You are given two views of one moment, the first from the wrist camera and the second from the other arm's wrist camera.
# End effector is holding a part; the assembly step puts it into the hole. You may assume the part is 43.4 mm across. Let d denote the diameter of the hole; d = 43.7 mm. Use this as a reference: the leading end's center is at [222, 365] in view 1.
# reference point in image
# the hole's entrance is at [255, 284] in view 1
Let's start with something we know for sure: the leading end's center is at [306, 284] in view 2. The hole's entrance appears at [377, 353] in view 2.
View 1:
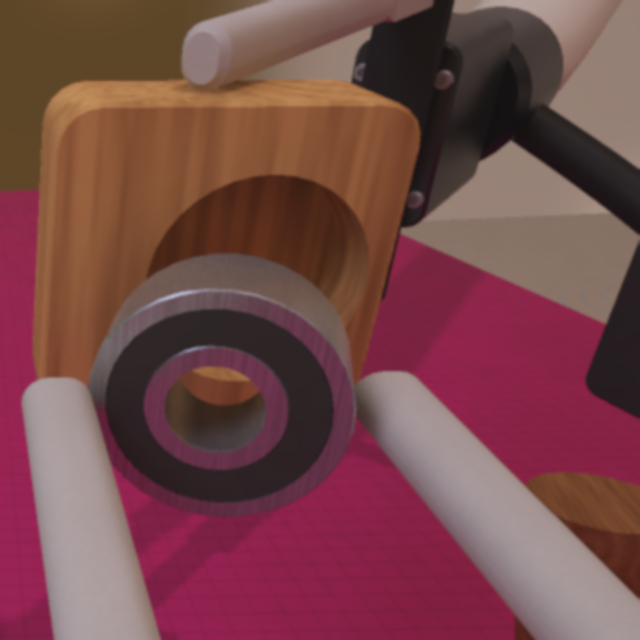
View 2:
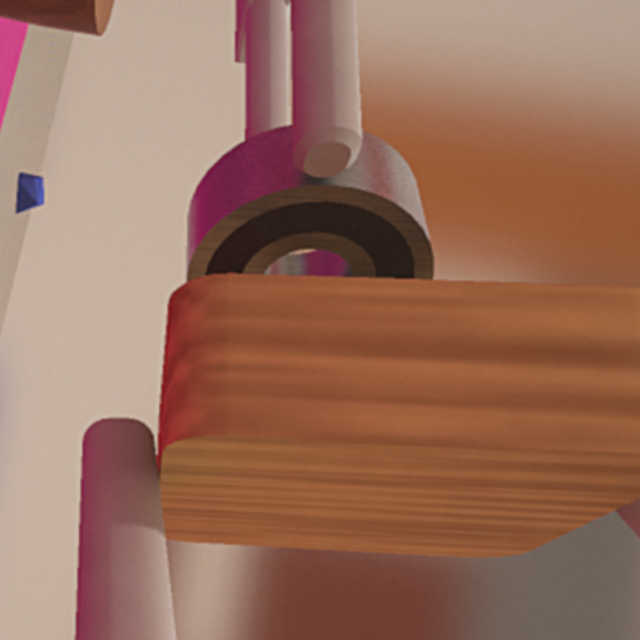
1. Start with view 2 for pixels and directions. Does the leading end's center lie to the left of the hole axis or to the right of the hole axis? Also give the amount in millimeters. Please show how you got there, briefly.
Leading end at [306, 284], hole at [377, 353]
Gap along the axis ≈ 17.4 mm
Pushed straight in, it lands at [308, 373]
Its miss has a component of 69.5 px to the left
Scale that way ≈ 6.18 px/mm
Offset = 69.5 / 6.18 = 11.2 mm
Final answer: 11.2 mm left
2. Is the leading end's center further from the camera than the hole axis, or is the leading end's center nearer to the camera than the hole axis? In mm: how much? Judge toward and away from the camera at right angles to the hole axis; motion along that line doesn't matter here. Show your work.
View 2: leading end at [306, 284], hole at [377, 353]
View 1: leading end at [222, 365], hole at [255, 284]
Let g be the gap along the axis, d the offset away from view 2's camera, and s the offset to the right in view 2
s ≈ -11.2 mm
In view 2 it looks 13.1 mm out along the axis: 0.92 g - 0.4 d - 0.02 s = 13.1
In view 1 it looks -13.6 mm across the axis (right is positive): -0.56 d + 0.83 s = -13.6
Solving: g = 17.3 mm, d = 7.7 mm
Final answer: 7.7 mm further
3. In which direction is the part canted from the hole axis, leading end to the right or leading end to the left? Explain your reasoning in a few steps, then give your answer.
Leading end at [306, 284]
10 mm back along its center line: [303, 248]
If it were straight, that would be at [305, 236]
The difference has a component of 3.6 px to the left
At about 5.56 px/mm, that's 3.6 / 5.56 = 0.6 mm
Its back end leans asin(0.6 / 10) = 3° that way, so its leading end points to the right
Final answer: right
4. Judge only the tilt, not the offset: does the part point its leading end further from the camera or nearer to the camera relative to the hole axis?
nearer
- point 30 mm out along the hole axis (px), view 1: [309, 350]
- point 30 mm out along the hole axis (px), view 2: [369, 195]
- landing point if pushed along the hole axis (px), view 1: [199, 327]
